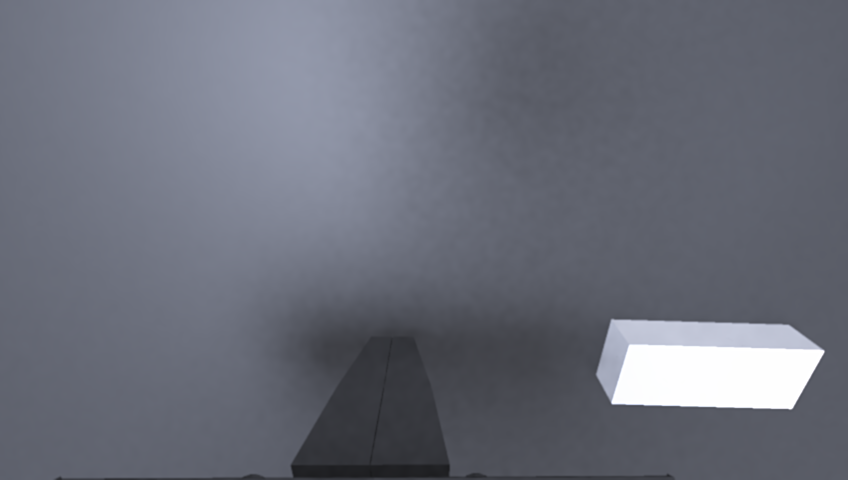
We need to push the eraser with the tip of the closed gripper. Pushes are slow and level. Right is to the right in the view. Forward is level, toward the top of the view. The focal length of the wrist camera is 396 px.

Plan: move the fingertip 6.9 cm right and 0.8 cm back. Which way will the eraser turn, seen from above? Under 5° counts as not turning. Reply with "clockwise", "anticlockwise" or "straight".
straight

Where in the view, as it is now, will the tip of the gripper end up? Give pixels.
[633, 364]

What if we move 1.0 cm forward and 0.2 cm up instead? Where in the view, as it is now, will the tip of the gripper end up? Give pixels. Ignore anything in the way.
[391, 315]
